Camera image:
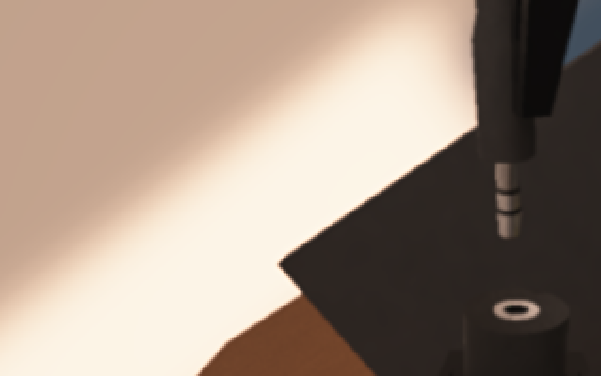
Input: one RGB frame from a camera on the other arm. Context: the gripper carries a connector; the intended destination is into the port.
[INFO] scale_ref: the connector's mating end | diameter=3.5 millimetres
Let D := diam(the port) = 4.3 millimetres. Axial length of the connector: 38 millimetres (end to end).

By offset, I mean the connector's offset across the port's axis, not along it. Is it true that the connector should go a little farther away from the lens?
No

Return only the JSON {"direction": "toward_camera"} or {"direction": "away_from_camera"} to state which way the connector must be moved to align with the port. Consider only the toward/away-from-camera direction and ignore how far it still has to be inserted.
{"direction": "toward_camera"}

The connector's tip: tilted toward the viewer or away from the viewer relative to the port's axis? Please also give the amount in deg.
away, 7°

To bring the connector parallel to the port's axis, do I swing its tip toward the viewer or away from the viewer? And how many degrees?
toward, 7°

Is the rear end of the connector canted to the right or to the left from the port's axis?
left
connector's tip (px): (510, 235)
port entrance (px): (516, 309)
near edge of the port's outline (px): (516, 315)
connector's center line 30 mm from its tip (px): (502, 45)
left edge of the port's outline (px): (503, 309)
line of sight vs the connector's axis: 63°
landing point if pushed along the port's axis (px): (509, 300)
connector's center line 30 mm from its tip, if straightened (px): (511, 40)
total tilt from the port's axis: 7°
